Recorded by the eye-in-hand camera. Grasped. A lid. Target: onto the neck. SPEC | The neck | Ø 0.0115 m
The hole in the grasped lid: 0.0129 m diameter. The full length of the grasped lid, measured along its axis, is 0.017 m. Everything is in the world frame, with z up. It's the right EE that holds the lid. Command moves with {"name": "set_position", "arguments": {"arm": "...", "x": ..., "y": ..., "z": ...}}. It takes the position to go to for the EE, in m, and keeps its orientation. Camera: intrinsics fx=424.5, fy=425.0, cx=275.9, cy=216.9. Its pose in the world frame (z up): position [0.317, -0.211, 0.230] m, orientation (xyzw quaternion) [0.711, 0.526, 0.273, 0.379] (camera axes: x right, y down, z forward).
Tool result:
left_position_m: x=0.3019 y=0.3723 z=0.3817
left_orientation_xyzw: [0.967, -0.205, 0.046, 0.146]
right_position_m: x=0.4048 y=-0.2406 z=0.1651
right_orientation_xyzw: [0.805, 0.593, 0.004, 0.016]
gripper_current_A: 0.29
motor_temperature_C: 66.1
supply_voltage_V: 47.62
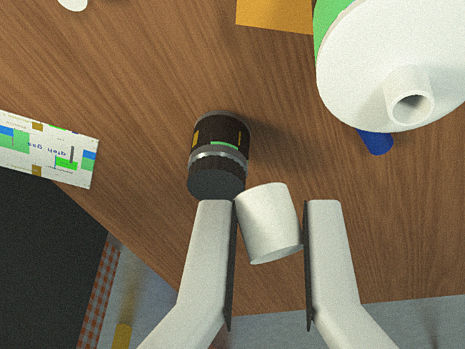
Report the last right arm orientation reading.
[0.805, 0.593, 0.004, 0.016]

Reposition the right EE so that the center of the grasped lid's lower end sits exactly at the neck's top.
{"name": "set_position", "arguments": {"arm": "right", "x": 0.3971, "y": -0.1981, "z": 0.1533}}
